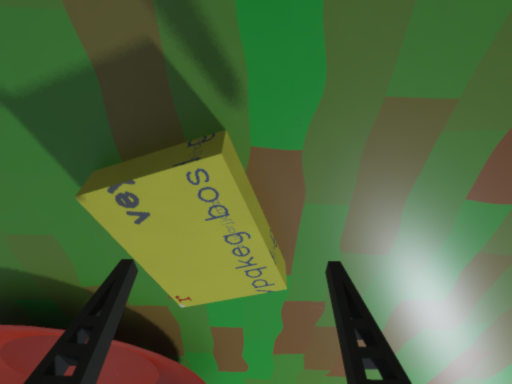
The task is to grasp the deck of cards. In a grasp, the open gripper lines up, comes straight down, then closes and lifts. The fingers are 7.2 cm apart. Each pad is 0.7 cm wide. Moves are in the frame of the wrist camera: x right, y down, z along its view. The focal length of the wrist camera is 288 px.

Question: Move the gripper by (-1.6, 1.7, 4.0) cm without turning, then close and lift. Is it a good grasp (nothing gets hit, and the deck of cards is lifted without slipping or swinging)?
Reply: No
